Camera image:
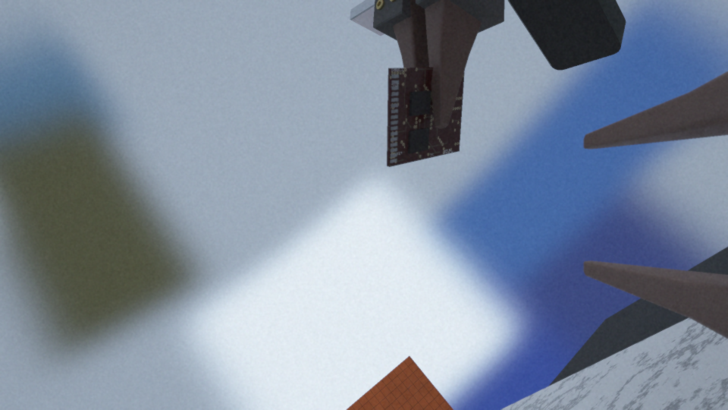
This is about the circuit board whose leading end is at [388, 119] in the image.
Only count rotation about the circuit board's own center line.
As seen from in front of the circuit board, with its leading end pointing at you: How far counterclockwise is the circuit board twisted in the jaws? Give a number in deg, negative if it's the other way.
-18

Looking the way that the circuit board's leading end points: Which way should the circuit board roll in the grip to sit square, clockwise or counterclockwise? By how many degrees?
clockwise, 18°

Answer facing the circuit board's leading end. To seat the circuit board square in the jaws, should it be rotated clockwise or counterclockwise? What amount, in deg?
counterclockwise, 18°
